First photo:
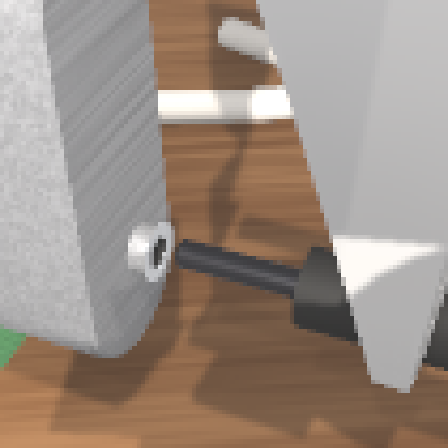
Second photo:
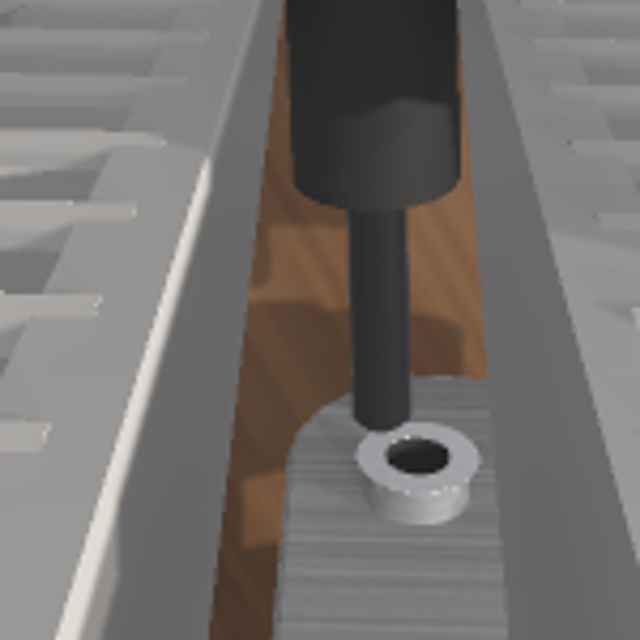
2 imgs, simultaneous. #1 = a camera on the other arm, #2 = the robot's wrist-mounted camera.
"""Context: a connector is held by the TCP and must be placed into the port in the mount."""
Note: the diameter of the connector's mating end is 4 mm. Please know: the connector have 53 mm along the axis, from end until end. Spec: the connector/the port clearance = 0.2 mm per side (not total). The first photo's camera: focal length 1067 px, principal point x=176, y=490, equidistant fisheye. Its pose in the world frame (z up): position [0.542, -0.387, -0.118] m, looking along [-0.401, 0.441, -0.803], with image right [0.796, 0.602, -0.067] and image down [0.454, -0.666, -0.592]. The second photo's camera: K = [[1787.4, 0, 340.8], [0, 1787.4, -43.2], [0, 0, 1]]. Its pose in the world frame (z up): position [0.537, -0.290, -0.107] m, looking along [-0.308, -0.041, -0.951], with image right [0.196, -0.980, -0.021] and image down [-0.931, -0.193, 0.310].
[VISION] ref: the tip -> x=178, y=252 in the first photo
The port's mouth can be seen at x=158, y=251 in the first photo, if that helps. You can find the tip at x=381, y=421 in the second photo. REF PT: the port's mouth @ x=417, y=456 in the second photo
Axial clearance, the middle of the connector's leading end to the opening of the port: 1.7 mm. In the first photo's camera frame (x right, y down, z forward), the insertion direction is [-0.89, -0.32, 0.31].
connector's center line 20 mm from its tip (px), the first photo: x=320, y=290
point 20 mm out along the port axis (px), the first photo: x=299, y=291
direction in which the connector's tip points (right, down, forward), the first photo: [-0.91, -0.31, 0.27]
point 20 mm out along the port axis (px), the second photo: x=425, y=184
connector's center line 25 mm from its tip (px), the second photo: x=373, y=73
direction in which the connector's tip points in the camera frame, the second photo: [0.03, 0.96, 0.29]
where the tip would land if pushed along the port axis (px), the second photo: x=381, y=443
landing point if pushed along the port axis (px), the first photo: x=167, y=249
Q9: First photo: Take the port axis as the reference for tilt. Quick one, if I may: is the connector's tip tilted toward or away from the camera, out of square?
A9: Toward
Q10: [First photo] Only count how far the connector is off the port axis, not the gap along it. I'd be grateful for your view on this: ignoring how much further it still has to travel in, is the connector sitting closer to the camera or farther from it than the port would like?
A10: farther
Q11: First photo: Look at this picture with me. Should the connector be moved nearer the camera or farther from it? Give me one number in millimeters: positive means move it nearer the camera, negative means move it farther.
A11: +2.8 mm
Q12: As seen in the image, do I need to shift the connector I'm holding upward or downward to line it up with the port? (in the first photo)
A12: downward
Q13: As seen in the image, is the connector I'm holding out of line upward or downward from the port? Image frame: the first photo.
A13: upward
